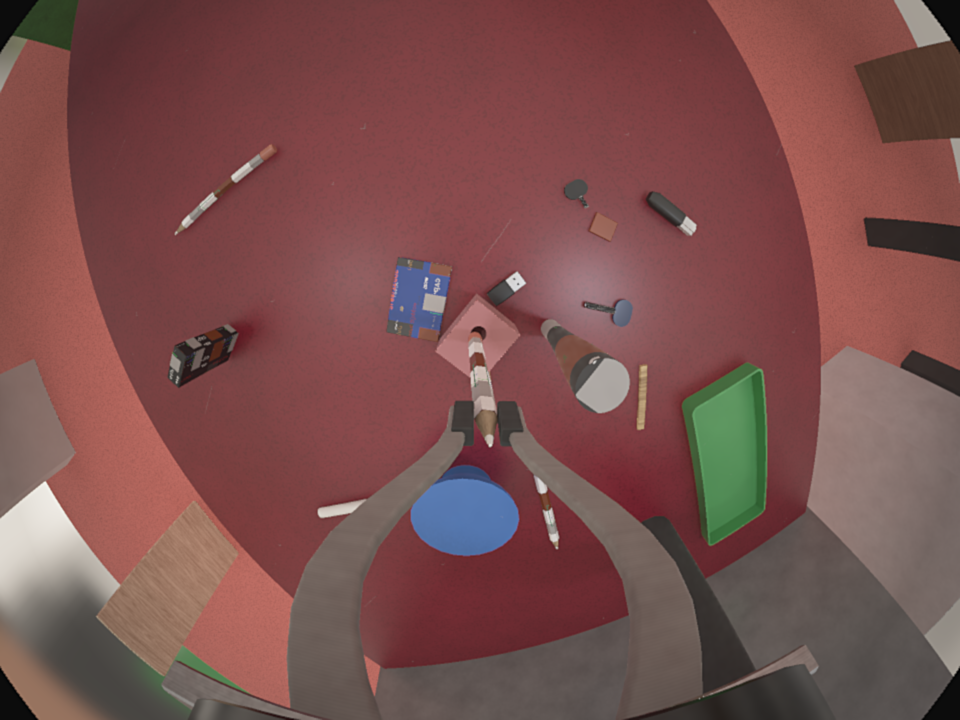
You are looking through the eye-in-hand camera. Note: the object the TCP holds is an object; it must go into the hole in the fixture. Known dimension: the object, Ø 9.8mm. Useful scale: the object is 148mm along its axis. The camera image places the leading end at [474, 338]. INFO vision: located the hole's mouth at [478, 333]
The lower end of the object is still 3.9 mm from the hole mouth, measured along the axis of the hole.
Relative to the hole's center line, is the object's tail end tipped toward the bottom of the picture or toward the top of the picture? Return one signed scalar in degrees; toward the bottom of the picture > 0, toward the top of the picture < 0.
0
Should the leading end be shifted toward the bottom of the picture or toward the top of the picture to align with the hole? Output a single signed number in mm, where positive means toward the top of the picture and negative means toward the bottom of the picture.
2.6
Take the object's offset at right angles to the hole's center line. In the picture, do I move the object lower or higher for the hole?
Move it higher in the picture.
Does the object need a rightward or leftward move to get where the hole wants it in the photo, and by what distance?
Rightward, 2.9 mm
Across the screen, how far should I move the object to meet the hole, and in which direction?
2.9 mm to the right
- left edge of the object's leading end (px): [469, 338]
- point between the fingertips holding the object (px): [485, 408]
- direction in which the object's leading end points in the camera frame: [-0.05, -0.30, 0.95]
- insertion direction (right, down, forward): [-0.01, -0.30, 0.95]
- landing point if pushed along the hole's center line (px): [474, 337]
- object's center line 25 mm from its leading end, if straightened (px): [474, 347]
